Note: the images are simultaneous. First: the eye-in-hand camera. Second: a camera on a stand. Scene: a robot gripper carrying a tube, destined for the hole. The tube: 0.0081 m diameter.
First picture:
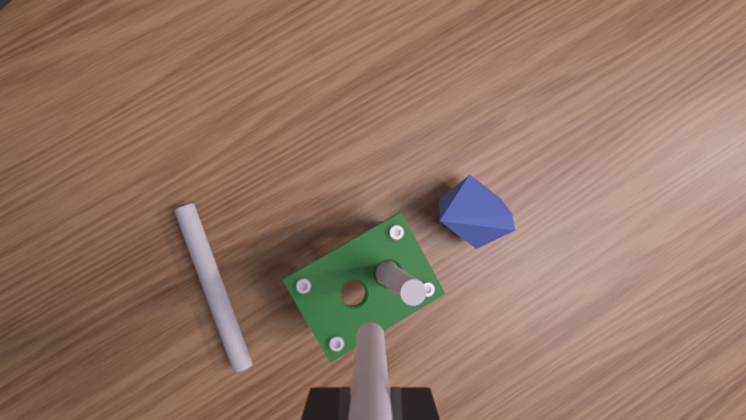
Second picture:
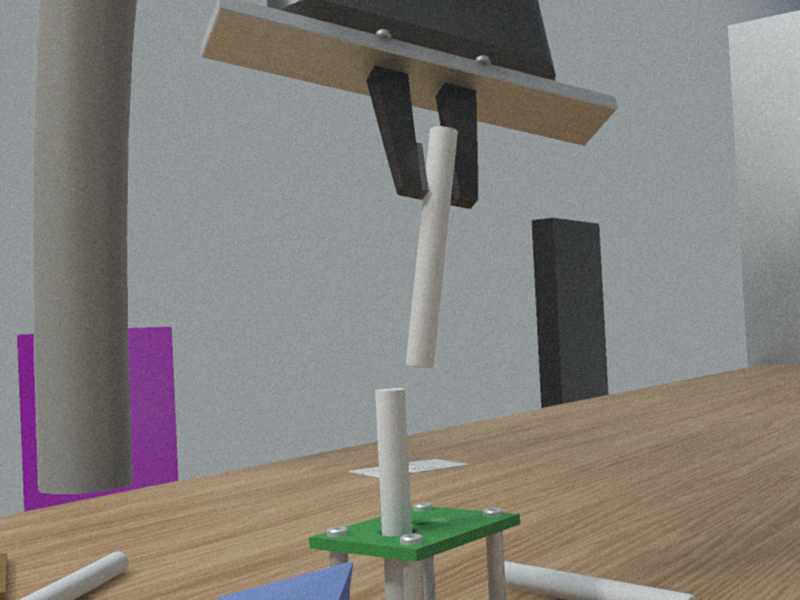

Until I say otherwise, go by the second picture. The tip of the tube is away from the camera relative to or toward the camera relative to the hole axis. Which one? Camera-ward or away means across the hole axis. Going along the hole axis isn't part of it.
Away

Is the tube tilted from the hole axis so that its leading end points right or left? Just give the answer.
Left

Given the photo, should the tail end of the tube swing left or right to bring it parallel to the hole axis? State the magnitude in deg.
9° left

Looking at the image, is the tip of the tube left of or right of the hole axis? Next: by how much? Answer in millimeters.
0.6 mm left

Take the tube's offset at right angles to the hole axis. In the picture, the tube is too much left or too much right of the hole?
Too much left

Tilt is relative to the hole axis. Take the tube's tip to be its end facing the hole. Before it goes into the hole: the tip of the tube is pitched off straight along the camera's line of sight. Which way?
Toward the lens
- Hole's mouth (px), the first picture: (353, 294)
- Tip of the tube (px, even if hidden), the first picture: (370, 335)
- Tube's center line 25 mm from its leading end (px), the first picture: (370, 362)
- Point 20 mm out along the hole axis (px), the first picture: (361, 305)
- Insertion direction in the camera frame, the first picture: [-0.17, -0.03, 0.99]
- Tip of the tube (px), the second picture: (419, 367)
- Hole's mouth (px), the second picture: (429, 521)
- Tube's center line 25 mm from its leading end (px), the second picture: (428, 280)
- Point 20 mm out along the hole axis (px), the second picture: (425, 450)
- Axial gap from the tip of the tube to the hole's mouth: 43.3 mm
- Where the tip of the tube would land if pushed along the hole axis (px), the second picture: (427, 519)
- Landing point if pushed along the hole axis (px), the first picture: (350, 304)

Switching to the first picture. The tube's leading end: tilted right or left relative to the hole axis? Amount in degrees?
10° right

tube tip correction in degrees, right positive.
-10
